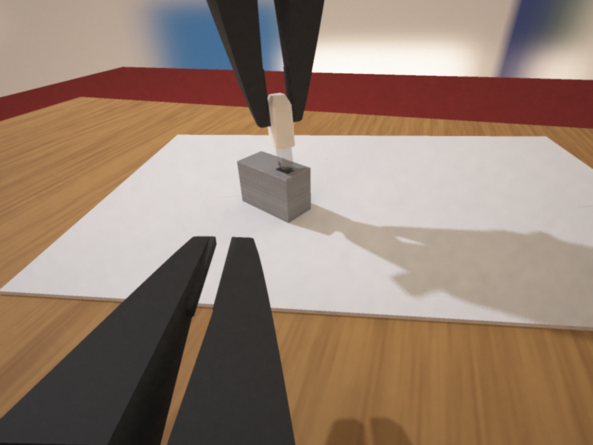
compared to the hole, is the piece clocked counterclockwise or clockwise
clockwise
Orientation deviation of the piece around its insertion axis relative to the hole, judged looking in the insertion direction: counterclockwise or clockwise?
clockwise
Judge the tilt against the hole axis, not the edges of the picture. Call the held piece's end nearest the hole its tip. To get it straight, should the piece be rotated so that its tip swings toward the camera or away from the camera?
Away from the camera
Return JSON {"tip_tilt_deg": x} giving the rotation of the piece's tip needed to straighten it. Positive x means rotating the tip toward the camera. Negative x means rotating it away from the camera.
{"tip_tilt_deg": -6}
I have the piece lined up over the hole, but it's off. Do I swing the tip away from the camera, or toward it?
Away from the camera.
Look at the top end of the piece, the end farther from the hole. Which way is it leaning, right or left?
Left
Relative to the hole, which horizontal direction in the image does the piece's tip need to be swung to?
Left
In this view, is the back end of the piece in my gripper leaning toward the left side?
Yes
